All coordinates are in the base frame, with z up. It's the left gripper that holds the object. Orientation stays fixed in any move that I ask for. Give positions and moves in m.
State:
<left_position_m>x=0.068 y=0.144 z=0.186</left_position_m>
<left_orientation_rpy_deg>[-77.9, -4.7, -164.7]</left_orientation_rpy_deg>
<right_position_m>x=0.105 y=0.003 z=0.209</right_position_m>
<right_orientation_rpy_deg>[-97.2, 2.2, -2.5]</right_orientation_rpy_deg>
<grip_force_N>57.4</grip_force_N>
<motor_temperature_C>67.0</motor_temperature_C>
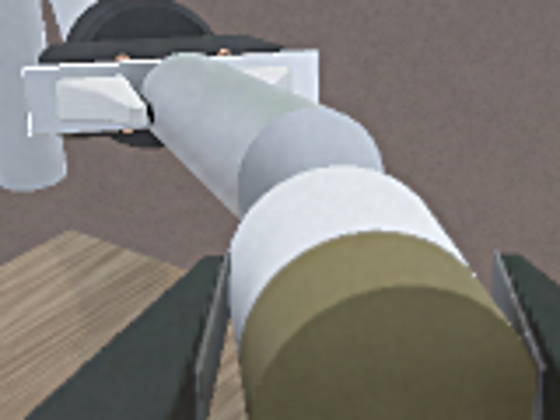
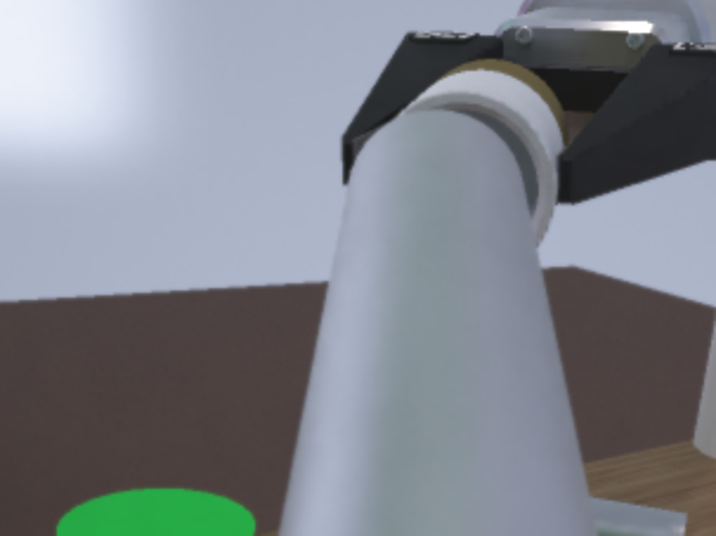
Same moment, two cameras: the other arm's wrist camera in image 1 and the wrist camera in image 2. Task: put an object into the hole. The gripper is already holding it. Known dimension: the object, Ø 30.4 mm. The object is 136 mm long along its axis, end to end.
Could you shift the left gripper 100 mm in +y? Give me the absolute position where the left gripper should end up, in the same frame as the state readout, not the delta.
x=0.068 y=0.244 z=0.186
